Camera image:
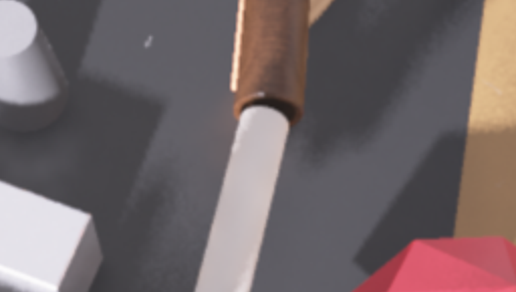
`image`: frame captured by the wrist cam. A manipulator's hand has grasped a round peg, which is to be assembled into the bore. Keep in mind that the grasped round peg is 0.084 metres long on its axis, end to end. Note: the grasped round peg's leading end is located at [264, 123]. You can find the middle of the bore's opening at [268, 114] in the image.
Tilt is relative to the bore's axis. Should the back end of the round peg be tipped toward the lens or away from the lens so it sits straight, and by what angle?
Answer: Away from the lens, 5°
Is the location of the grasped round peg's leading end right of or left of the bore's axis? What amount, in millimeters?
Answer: Left, 1 mm
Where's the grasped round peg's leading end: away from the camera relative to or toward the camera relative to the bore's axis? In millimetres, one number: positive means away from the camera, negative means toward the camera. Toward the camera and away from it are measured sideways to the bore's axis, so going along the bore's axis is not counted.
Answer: -1
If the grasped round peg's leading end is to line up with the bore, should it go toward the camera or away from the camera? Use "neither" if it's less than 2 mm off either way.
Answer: neither
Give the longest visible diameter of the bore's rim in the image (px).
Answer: 56 px
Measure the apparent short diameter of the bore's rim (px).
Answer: 30 px
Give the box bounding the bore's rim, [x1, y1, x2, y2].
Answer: [240, 98, 296, 129]
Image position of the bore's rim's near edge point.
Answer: [269, 98]
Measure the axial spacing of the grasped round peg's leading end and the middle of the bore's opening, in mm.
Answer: 3 mm
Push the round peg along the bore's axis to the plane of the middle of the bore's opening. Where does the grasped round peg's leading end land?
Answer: [265, 111]
